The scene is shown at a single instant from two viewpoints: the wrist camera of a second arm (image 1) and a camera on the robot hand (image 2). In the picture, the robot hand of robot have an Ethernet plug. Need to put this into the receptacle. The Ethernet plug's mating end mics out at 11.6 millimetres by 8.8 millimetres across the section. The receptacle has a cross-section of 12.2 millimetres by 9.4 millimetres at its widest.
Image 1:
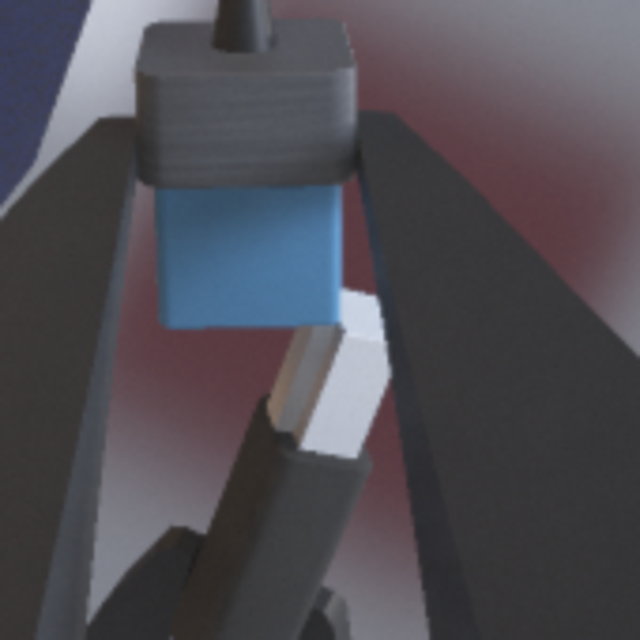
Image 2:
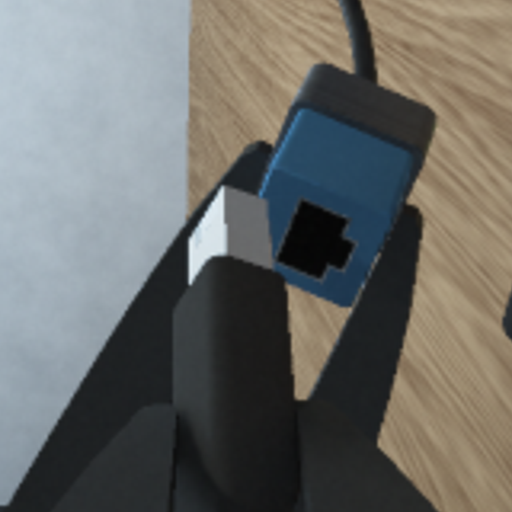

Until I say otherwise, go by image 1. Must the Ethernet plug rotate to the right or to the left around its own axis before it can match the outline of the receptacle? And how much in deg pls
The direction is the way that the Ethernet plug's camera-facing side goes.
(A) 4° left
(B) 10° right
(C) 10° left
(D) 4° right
C
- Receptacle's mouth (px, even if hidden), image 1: (249, 291)
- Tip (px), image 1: (361, 313)
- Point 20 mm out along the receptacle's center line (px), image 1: (252, 451)
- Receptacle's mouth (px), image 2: (311, 240)
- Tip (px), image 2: (227, 219)
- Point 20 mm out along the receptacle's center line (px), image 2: (272, 329)
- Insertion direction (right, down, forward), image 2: [0.30, -0.48, 0.82]
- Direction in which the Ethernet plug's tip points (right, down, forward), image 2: [-0.02, -0.58, 0.81]
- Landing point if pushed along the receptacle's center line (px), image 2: (233, 208)
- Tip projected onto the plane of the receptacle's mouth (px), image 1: (361, 290)
